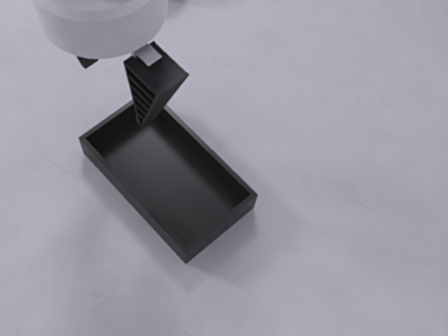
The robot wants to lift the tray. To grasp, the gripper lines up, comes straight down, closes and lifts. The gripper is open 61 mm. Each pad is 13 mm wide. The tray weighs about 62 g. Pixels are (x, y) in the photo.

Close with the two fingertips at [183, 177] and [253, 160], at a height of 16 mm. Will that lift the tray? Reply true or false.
true
